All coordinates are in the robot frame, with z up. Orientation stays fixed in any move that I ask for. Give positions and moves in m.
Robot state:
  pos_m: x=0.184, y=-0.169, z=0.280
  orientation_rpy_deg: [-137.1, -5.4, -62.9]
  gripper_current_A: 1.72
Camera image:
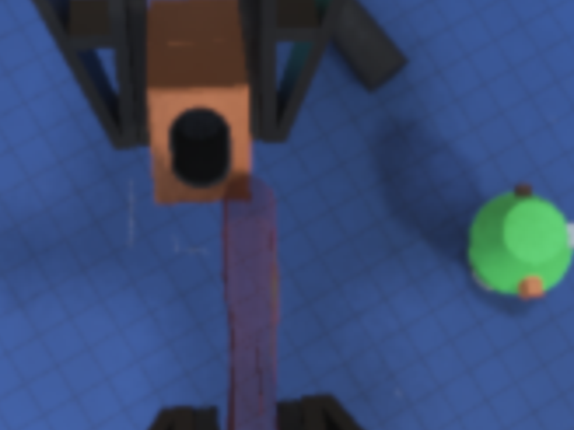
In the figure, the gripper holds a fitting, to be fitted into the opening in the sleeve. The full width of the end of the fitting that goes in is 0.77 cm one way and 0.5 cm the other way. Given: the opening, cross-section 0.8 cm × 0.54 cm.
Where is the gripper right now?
x=0.184, y=-0.169, z=0.280
